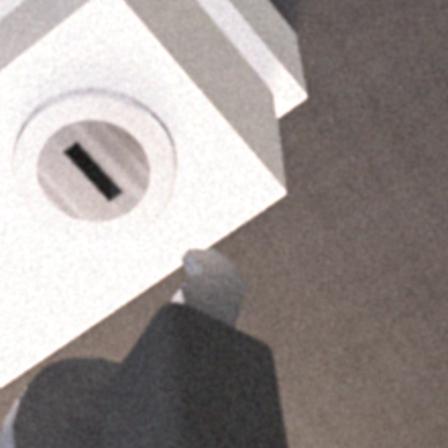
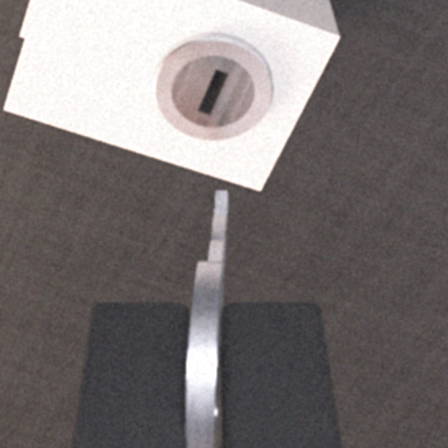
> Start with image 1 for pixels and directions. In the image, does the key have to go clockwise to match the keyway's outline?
Yes.
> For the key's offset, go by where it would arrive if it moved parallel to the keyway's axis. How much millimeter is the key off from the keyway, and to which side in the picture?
16.5 mm to the right
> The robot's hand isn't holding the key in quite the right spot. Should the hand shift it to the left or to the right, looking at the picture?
It should shift it to the left.
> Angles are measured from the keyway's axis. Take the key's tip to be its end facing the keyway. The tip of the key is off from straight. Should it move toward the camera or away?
toward
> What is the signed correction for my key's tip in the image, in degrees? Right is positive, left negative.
-10.6°
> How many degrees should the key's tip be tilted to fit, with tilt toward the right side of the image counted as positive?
-10.6°
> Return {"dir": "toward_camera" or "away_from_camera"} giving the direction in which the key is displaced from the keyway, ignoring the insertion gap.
{"dir": "away_from_camera"}
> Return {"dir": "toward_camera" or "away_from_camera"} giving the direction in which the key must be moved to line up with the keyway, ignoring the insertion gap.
{"dir": "toward_camera"}
